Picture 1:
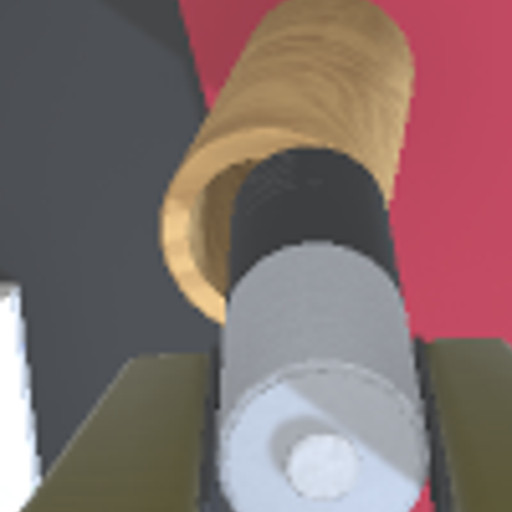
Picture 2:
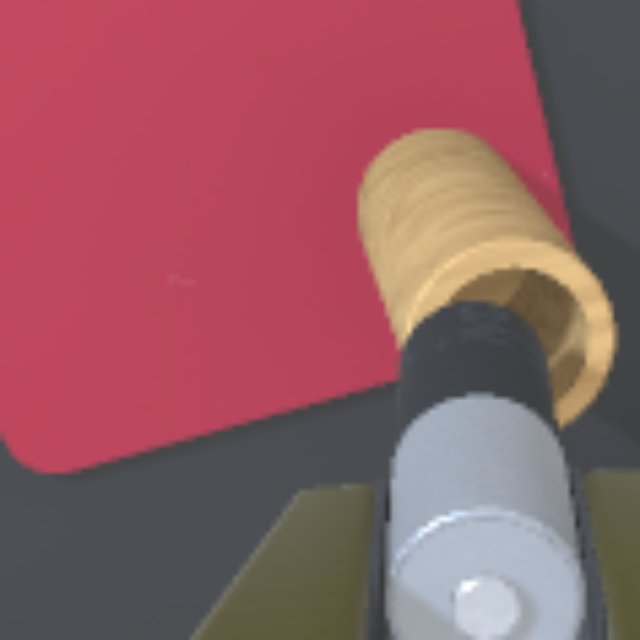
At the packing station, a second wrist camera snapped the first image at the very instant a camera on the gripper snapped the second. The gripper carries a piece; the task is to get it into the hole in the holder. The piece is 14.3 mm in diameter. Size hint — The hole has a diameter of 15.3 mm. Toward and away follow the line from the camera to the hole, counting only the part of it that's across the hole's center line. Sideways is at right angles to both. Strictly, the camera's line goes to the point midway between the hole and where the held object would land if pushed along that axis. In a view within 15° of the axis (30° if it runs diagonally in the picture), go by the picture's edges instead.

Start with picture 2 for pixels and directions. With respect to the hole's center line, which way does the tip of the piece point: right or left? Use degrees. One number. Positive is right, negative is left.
7
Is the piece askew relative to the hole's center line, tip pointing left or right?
Right
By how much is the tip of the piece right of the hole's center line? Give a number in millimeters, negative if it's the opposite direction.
-4.4
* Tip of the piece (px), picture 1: [309, 219]
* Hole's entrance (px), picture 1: [269, 236]
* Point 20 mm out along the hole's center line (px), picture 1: [239, 320]
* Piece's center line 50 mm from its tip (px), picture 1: [322, 461]
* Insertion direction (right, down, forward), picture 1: [0.08, -0.43, 0.90]
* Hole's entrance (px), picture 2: [511, 344]
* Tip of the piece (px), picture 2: [473, 370]
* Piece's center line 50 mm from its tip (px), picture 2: [486, 603]
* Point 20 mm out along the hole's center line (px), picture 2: [548, 412]
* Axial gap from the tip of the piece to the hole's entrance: 0.9 mm
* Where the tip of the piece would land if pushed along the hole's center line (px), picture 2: [471, 367]
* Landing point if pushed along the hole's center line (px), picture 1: [310, 215]
